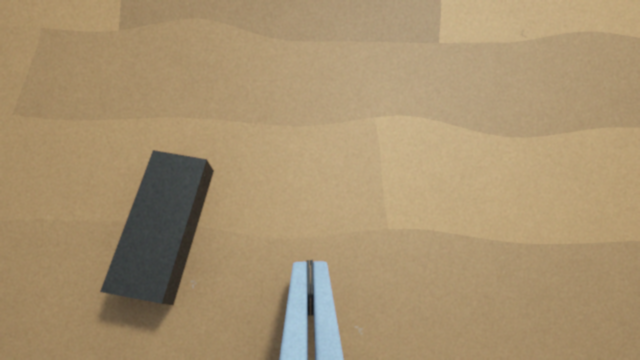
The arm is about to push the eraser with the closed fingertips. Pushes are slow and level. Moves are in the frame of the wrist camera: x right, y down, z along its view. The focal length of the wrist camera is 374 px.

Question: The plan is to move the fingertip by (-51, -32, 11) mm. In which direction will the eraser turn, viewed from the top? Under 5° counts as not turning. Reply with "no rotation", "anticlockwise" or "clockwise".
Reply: anticlockwise
